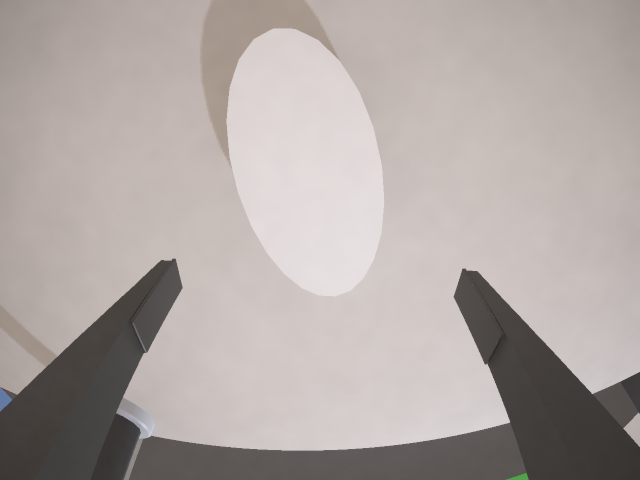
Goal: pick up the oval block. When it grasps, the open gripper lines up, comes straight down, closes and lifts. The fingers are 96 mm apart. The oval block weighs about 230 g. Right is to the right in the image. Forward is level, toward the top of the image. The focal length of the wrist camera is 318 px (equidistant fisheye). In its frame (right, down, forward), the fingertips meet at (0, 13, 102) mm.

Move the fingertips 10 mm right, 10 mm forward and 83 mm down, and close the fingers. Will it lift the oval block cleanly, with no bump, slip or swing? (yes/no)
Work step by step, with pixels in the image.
Open fingertips: (252, 172) and (425, 179)
Their height above the table: 16 mm
Way in: a finger hits the oval block at (246, 168).
Answer: no

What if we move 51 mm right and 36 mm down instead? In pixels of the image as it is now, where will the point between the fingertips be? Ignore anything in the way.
(438, 231)

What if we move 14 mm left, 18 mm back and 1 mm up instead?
(280, 322)

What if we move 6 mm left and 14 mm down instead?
(302, 257)

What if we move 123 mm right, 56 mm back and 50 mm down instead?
(516, 301)
